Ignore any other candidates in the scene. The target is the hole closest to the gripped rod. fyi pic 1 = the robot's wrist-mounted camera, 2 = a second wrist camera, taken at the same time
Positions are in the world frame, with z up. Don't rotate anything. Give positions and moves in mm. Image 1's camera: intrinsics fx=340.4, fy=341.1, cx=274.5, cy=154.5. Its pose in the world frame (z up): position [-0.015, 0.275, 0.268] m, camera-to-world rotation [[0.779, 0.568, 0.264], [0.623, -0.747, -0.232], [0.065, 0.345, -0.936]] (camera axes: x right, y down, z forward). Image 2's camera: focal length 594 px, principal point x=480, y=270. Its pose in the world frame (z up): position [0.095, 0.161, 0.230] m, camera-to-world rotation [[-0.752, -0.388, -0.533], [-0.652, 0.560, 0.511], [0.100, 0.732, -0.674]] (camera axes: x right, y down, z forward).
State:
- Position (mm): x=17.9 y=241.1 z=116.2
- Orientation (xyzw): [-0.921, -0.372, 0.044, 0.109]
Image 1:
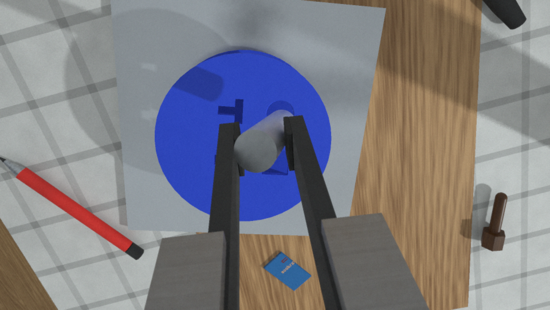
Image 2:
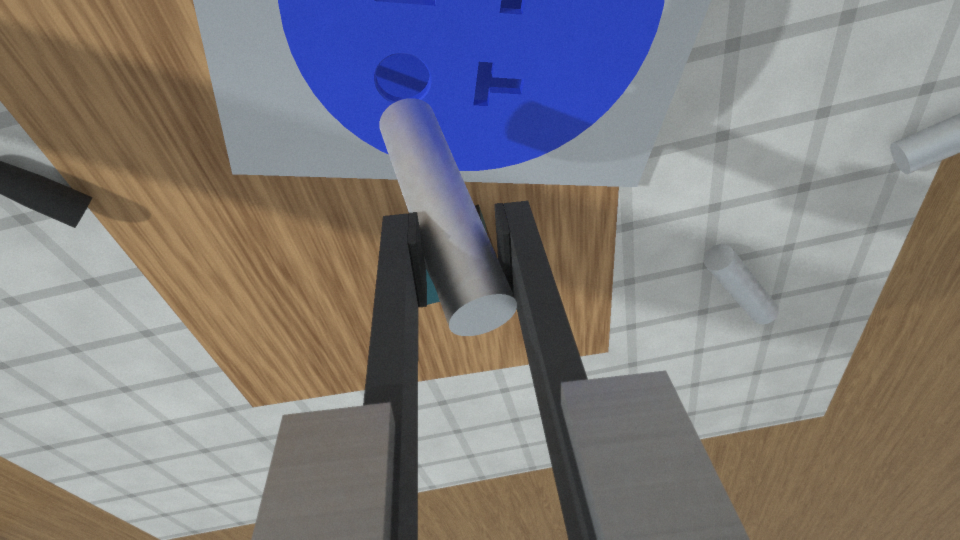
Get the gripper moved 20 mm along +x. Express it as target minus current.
x=20.0 y=0.0 z=0.0
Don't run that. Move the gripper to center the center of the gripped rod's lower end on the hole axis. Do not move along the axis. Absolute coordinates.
x=18.6 y=241.8 z=116.2
